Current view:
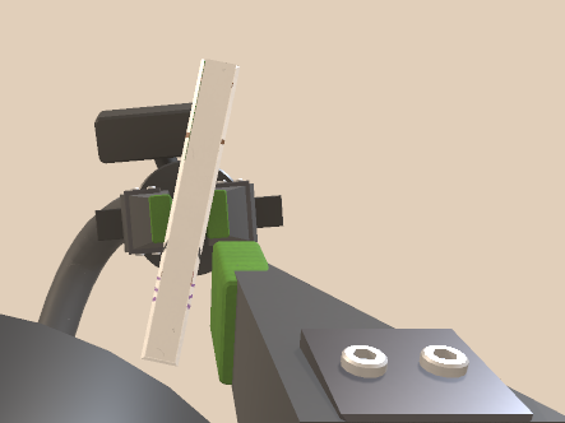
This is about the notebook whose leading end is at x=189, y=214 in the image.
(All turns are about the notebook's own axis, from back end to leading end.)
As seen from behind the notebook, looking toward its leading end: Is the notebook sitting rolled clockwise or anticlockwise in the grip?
Anticlockwise
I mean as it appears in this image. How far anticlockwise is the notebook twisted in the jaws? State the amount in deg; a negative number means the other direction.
-16.1
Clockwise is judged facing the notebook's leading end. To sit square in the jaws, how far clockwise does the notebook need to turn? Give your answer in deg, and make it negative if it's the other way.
-16.1
